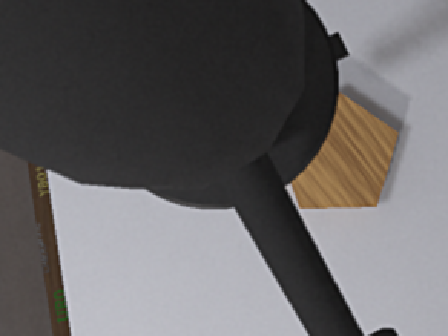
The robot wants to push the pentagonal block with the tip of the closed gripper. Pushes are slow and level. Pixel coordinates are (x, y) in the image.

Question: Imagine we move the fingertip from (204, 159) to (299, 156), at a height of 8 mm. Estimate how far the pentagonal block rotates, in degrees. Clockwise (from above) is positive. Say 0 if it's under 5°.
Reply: 0
